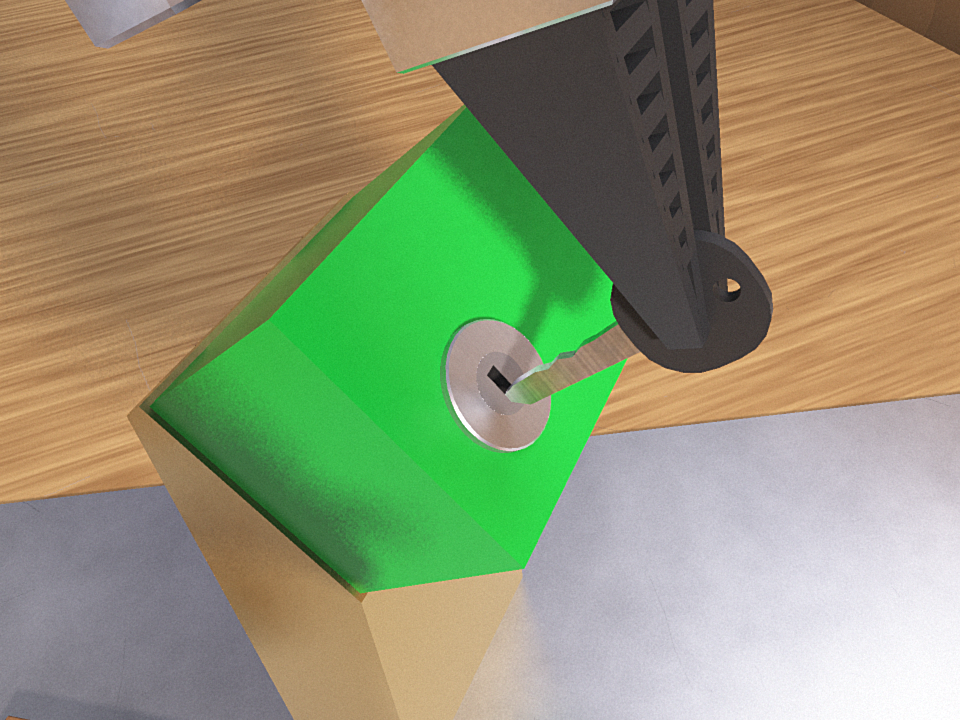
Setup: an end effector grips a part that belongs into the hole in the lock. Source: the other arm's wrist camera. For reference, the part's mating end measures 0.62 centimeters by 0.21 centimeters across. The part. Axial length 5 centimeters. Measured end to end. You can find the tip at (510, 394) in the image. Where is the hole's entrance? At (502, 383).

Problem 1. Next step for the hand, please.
Swing the part's rear end 4° toward the bottom of the picture and 8° to the near side, pivoting on its tip. Roll it 2° counterclockwise, as seen from its rear end. Shift the part 2.5 mm toward the top of the picture and 2.4 mm to the far side. Then push it straight in.
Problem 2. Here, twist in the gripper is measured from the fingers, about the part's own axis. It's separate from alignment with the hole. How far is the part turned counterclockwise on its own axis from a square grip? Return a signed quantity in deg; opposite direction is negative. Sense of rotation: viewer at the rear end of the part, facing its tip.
0
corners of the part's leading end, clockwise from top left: (508, 387), (515, 394), (511, 401), (504, 394)
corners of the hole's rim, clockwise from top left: (493, 364), (517, 390), (511, 401), (486, 375)
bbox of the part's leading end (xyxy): [504, 387, 515, 401]
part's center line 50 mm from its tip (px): (755, 271)
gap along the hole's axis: 3.3 mm
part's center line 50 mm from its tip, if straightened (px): (744, 303)
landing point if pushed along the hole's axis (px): (498, 399)
